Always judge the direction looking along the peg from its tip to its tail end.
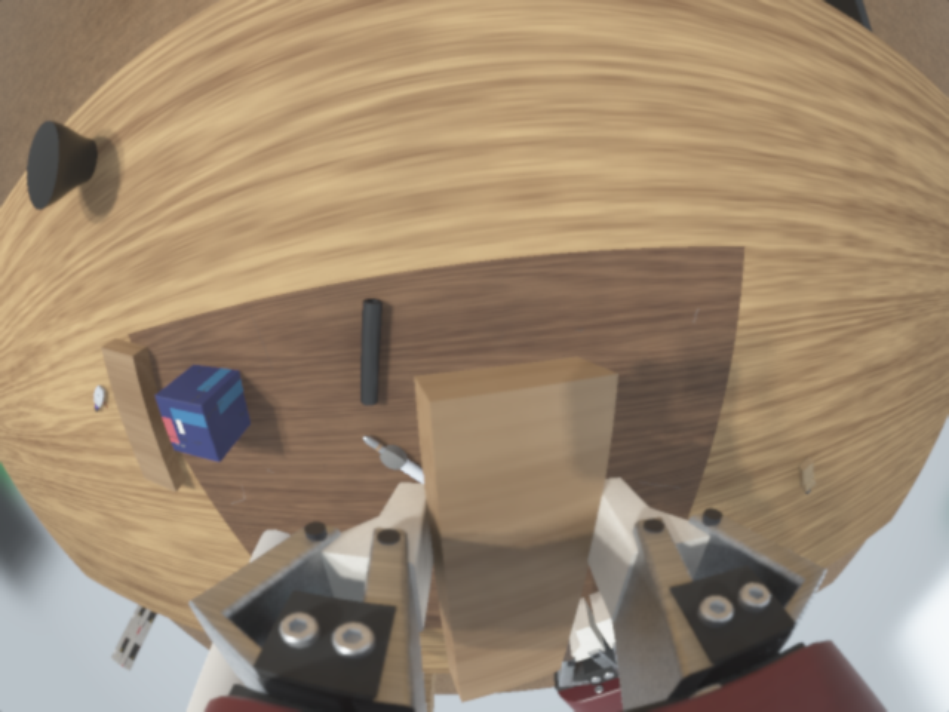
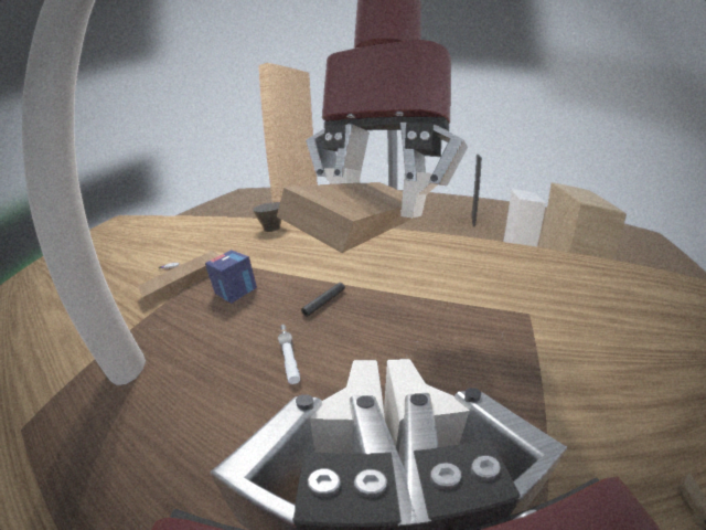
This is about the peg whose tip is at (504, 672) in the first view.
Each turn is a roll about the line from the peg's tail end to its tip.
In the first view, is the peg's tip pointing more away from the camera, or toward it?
Away
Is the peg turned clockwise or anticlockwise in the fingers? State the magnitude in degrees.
Clockwise, 19°
